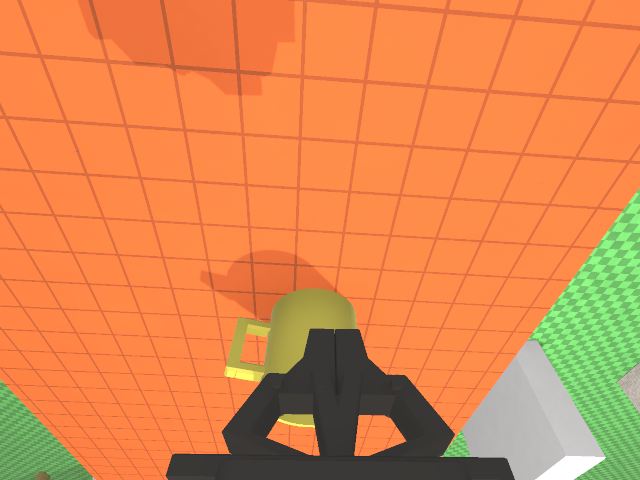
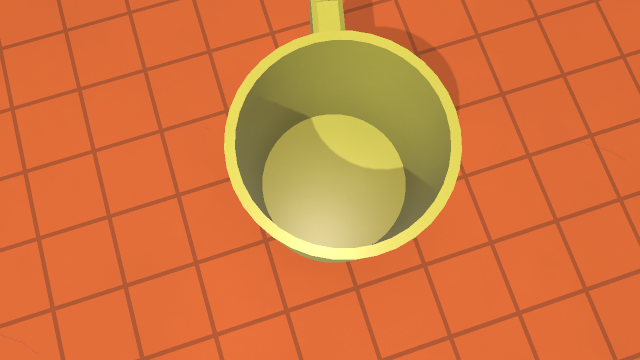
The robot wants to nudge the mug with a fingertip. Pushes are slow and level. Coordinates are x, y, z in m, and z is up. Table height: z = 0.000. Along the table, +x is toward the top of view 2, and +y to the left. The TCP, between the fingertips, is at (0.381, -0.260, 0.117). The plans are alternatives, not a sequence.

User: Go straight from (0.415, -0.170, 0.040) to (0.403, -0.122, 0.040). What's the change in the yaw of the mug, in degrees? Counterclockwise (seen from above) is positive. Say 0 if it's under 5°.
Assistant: 23

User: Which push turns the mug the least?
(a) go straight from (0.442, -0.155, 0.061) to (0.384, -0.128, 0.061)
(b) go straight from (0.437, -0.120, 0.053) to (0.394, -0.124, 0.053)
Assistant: (b)

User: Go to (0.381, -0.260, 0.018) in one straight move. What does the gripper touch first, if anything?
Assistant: Nothing
